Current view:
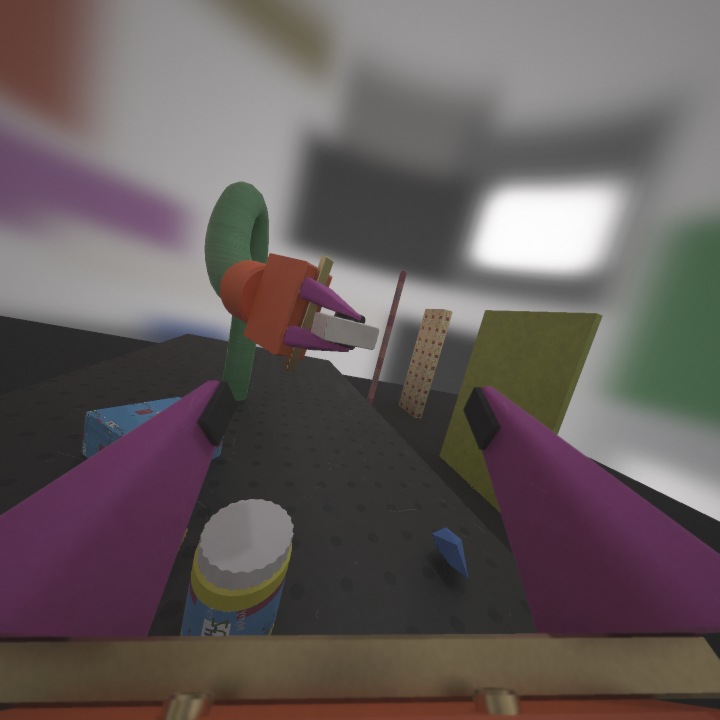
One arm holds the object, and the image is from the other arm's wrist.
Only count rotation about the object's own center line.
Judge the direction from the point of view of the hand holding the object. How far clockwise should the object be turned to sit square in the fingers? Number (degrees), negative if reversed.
-6.3
